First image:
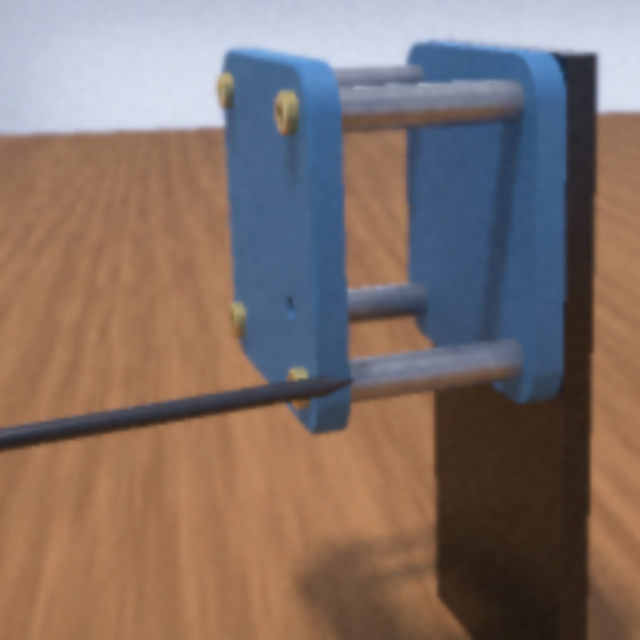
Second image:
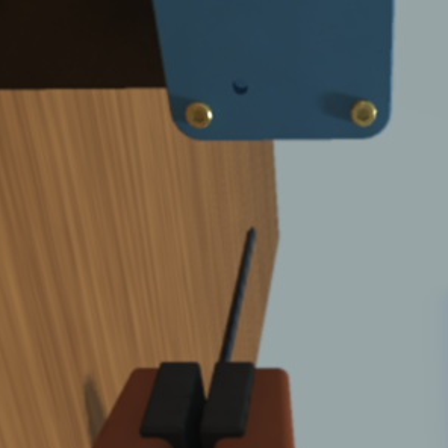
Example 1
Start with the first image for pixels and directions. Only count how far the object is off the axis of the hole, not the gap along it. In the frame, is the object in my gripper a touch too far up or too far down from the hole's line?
down
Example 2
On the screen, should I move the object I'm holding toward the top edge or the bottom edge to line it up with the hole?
top
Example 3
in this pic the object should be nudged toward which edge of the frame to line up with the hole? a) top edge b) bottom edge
a
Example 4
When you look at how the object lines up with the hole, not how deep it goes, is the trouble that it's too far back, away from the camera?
No
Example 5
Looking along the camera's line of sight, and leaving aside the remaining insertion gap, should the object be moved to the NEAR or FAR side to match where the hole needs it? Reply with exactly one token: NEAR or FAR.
FAR
